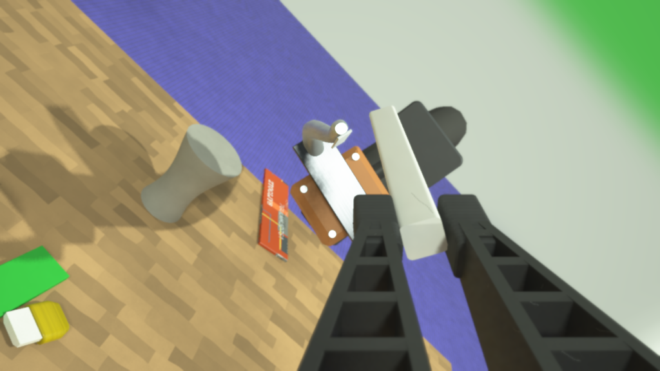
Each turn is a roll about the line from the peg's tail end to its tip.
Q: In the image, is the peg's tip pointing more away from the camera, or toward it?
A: away

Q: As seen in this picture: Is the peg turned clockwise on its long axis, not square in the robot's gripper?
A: no

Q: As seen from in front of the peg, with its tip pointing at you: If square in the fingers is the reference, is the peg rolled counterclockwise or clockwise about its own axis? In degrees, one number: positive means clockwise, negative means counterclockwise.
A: 18
